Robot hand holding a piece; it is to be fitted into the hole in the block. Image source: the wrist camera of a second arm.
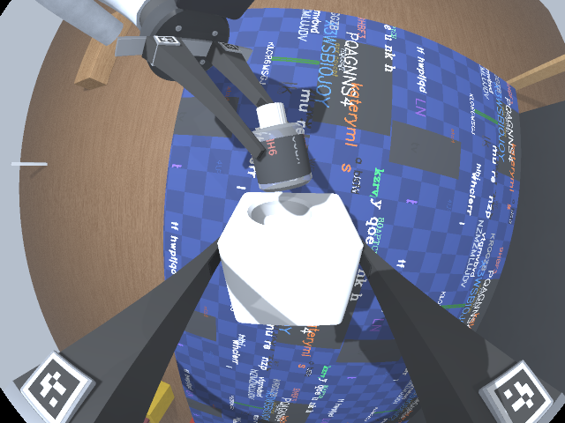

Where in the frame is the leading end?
[286, 185]
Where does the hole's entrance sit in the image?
[281, 209]
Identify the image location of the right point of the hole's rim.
[311, 209]
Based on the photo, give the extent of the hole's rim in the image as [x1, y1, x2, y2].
[250, 197, 312, 224]
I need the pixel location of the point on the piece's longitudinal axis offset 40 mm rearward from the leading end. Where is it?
[271, 112]
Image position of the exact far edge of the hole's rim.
[281, 197]
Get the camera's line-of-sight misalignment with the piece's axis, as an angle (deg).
80°
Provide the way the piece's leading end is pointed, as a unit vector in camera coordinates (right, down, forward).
[0.20, 0.95, 0.25]
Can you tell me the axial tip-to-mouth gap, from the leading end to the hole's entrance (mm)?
13.7 mm
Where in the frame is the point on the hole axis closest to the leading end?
[281, 186]
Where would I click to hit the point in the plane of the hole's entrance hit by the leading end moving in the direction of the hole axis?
[286, 208]
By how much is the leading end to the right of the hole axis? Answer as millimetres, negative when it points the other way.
+2.7
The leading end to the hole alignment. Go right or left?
Left
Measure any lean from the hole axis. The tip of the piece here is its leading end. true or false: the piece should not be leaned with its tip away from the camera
false
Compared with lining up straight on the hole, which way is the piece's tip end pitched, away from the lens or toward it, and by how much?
Toward the lens, 10°
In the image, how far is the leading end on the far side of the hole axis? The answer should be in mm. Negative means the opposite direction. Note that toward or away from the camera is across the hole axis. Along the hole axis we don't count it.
+1.5
